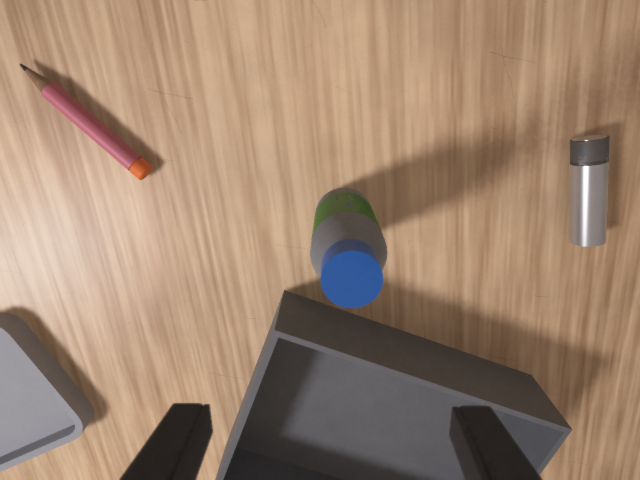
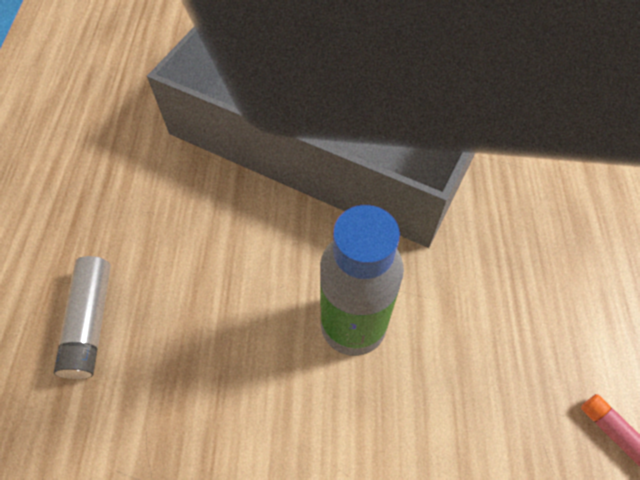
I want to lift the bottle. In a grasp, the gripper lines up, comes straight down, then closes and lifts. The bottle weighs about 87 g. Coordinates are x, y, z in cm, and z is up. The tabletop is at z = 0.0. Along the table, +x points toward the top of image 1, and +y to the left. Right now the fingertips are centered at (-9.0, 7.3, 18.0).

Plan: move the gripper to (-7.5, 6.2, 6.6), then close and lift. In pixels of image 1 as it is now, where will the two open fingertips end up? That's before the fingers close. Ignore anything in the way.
(286, 245) and (413, 245)

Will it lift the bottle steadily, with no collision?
Yes
